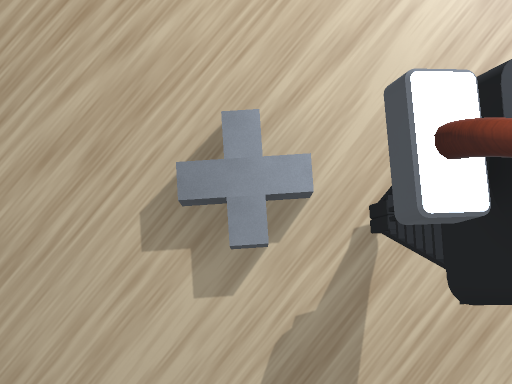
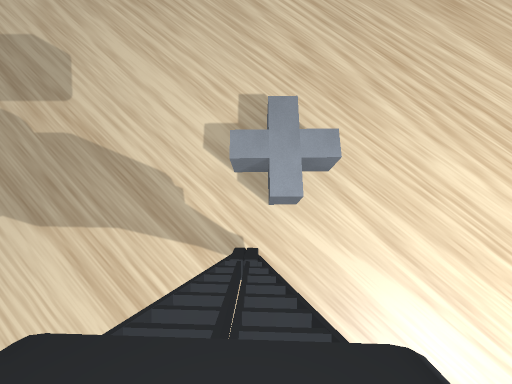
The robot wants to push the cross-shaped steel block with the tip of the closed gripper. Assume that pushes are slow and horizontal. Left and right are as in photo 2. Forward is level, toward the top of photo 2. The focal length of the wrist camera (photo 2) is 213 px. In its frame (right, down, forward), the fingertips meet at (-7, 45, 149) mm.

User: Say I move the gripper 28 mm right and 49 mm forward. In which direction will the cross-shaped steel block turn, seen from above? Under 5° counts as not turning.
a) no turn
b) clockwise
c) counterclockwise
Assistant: c
